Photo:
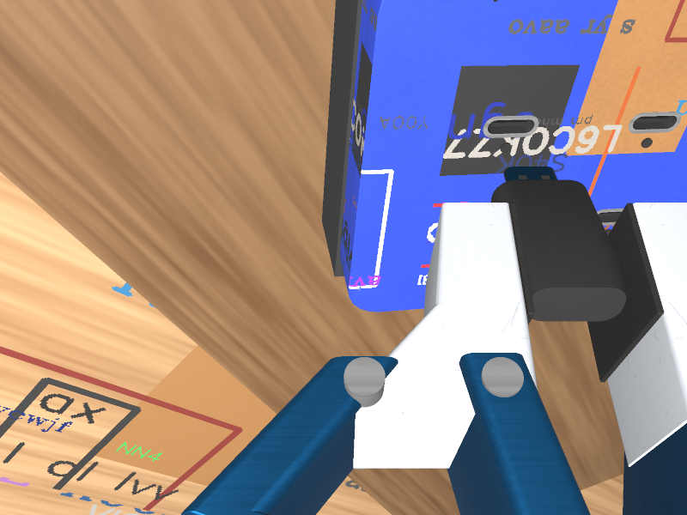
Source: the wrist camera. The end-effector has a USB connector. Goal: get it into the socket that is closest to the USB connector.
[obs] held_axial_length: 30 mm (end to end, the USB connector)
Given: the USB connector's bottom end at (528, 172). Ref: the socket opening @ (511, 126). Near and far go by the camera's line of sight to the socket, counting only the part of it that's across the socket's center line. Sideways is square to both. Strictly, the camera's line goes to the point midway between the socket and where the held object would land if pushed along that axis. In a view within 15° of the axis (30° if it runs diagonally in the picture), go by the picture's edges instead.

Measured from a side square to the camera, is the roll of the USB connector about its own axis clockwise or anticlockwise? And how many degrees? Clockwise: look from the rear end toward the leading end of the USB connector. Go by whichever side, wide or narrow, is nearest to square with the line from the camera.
26° clockwise
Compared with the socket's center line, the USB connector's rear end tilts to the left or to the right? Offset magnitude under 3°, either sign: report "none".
left
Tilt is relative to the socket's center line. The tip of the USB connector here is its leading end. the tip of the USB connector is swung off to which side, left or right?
right
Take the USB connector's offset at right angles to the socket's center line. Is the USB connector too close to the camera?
No.
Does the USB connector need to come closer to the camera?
Yes.
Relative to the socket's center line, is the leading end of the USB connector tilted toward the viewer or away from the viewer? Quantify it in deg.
6° away
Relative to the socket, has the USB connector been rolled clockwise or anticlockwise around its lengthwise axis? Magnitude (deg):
4° anticlockwise
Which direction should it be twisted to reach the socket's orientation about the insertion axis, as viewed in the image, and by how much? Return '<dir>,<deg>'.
clockwise,4
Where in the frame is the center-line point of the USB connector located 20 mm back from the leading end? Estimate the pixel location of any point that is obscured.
(557, 252)
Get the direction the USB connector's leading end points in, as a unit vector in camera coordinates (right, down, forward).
[0.00, -0.67, 0.74]
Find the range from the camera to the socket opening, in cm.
12.2 cm
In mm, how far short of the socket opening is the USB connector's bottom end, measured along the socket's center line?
10 mm
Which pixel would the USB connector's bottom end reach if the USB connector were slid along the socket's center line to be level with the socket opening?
(507, 139)
